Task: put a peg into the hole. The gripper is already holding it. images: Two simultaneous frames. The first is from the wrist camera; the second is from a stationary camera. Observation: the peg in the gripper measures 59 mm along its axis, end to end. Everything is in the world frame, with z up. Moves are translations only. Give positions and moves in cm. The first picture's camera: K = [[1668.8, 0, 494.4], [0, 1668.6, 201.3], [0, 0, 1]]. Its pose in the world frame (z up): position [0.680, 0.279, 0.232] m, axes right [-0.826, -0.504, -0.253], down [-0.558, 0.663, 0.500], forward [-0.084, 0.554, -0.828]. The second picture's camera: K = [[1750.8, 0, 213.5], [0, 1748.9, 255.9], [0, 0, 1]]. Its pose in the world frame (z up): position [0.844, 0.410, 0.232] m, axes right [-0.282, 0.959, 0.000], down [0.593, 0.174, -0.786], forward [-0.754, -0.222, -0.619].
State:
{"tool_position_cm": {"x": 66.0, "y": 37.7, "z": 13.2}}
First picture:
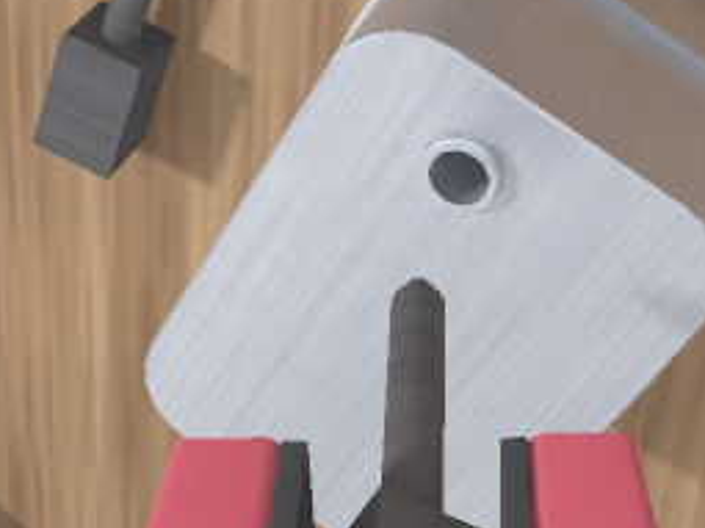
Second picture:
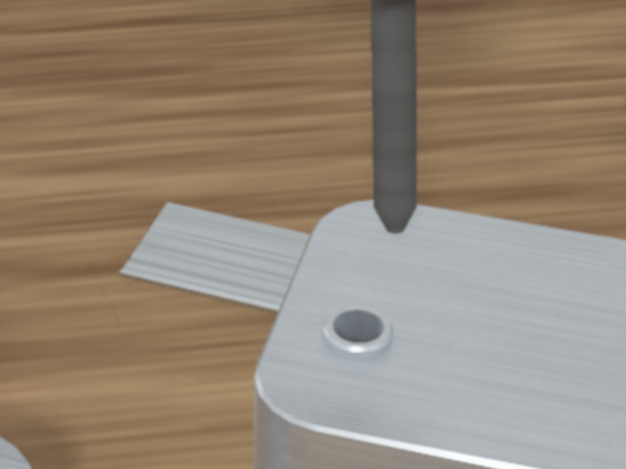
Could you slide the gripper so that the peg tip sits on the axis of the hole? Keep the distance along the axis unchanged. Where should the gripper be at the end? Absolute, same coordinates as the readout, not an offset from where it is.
{"x": 66.2, "y": 37.3, "z": 13.2}
